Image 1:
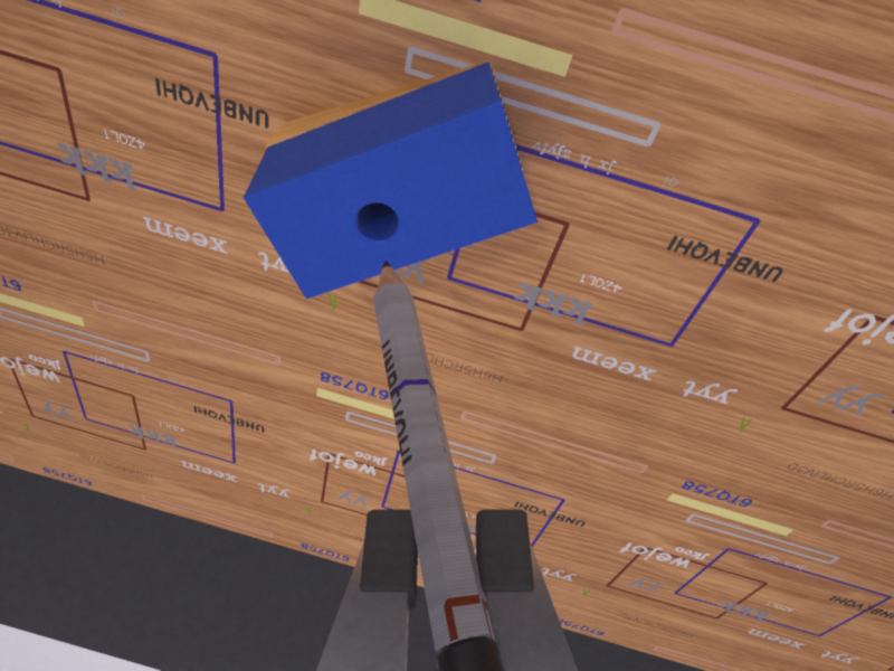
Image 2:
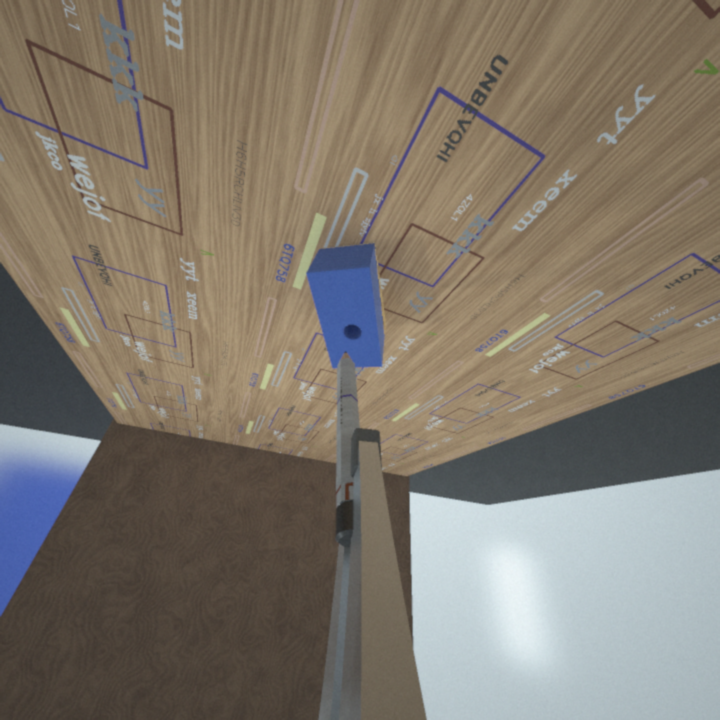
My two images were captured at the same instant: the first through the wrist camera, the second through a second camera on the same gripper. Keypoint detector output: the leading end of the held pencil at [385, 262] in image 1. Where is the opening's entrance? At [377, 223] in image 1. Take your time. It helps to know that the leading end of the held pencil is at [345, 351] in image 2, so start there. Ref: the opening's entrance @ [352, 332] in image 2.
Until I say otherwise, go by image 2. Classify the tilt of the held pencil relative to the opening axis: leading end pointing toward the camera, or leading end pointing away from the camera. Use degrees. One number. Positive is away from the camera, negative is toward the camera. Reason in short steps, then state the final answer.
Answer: Leading end at [345, 351]
50 mm back along its center line: [347, 408]
If it were straight, that would be at [331, 416]
The difference has a component of 10.1 px toward the camera
At about 1.26 px/mm, that's 10.1 / 1.26 = 8.0 mm
Its back end leans asin(8.0 / 50) = 9° that way, so its leading end points away from the camera
Answer: +9
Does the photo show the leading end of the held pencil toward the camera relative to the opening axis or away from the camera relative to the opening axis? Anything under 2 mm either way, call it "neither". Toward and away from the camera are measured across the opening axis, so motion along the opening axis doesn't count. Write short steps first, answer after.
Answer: Image 2: leading end at [345, 351], opening at [352, 332]
Image 1: leading end at [385, 262], opening at [377, 223]
Let g be the gap along the axis, d the offset away from image 2's camera, and s the offset to the right in image 2
s ≈ -1.7 mm
In image 2 it looks 12.4 mm out along the axis: 0.61 g + 0.8 d + 0.01 s = 12.4
In image 1 it looks 3.3 mm across the axis (right is positive): -0.98 d + 0.17 s = 3.3
Solving: g = 25.2 mm, d = -3.7 mm
Answer: toward
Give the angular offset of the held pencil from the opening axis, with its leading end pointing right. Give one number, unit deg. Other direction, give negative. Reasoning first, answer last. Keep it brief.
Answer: Leading end at [345, 351]
50 mm back along its center line: [347, 408]
If it were straight, that would be at [331, 416]
The difference has a component of 13.8 px right
At about 2.05 px/mm, that's 13.8 / 2.05 = 6.7 mm
Its back end leans asin(6.7 / 50) = 8° that way, so its leading end points left
Answer: -8
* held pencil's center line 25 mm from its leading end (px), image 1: [399, 327]
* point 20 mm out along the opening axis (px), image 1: [373, 258]
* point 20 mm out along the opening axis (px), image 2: [348, 351]
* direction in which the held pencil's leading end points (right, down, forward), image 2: [-0.06, -0.56, 0.83]
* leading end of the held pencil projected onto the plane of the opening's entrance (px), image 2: [350, 328]
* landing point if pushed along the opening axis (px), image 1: [389, 217]
